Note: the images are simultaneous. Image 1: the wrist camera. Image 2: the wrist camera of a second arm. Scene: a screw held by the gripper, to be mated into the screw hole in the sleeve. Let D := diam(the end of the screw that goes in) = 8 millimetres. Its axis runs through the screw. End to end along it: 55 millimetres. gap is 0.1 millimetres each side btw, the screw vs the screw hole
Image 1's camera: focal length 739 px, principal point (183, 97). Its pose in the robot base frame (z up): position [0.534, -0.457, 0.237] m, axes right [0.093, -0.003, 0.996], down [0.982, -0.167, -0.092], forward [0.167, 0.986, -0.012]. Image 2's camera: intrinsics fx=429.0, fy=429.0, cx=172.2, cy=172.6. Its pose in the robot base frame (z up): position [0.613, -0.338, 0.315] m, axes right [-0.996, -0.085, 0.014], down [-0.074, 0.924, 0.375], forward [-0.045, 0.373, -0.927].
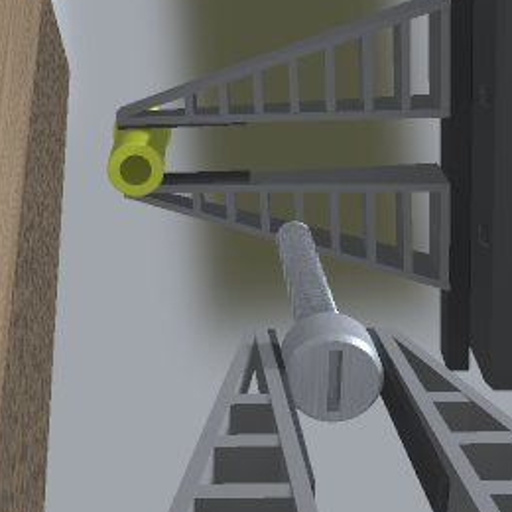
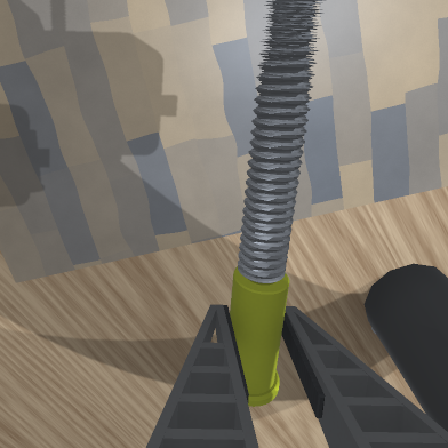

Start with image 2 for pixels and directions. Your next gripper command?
Swing the screw's back end 2° towards the camera, pivoting on its leading end. Shift the screw 37 mm away from the camera. Then slide it straight in.
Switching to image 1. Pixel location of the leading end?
(293, 236)
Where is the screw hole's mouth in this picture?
(135, 170)
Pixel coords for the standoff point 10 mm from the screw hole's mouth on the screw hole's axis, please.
(133, 183)
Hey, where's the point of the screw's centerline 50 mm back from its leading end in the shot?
(329, 362)
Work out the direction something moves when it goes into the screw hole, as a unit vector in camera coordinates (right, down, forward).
[-0.01, -0.23, 0.97]
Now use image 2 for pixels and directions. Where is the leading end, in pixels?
(260, 270)
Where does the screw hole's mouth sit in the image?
(261, 275)
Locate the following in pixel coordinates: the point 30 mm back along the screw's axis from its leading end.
(284, 86)
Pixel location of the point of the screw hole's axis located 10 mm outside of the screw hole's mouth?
(265, 243)
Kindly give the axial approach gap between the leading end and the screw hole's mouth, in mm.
26 mm
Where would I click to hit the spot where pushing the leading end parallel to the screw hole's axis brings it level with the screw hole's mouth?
(246, 389)
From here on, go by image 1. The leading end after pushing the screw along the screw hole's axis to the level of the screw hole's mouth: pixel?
(277, 195)
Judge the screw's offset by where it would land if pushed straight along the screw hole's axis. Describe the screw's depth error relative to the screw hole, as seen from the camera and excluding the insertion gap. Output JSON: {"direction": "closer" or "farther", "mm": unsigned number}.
{"direction": "farther", "mm": 11}
